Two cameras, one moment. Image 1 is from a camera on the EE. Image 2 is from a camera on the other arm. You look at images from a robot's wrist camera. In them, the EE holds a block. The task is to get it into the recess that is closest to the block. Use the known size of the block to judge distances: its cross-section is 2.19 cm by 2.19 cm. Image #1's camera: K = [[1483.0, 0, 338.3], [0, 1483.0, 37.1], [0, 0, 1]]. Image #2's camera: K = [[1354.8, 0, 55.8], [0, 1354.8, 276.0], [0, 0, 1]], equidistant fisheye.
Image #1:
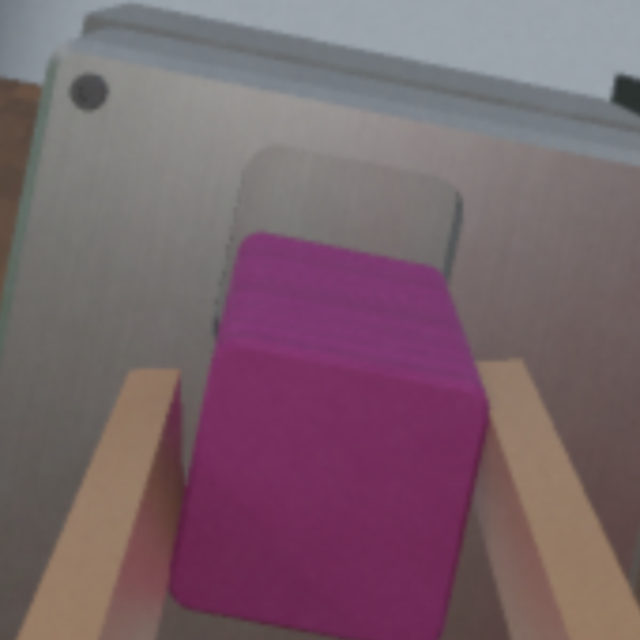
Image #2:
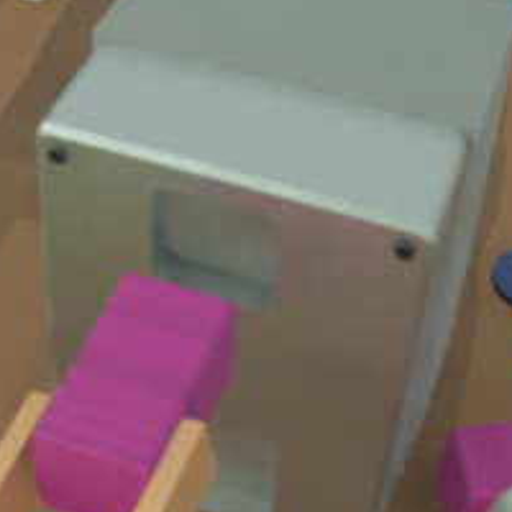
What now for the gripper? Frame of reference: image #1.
Move the block 2 mm right and 5 mm up in the image. Then slide it straight in.
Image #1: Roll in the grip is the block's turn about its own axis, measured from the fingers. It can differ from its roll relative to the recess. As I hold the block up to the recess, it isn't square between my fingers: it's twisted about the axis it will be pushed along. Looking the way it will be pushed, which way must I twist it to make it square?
Counterclockwise
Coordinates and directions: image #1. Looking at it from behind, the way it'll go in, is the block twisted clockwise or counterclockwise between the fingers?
clockwise
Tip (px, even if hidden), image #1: (325, 349)
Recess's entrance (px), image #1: (338, 270)
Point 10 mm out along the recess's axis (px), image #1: (339, 289)
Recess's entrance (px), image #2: (212, 251)
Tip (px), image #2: (180, 324)
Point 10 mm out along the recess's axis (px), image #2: (193, 286)
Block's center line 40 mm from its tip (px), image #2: (92, 489)
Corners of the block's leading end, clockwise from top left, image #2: (127, 270), (235, 302), (230, 375), (129, 344)
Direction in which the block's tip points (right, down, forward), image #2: [0.42, -0.68, 0.60]
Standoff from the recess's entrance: 15 mm
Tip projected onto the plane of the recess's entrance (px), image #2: (209, 270)
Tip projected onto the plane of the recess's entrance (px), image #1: (324, 314)
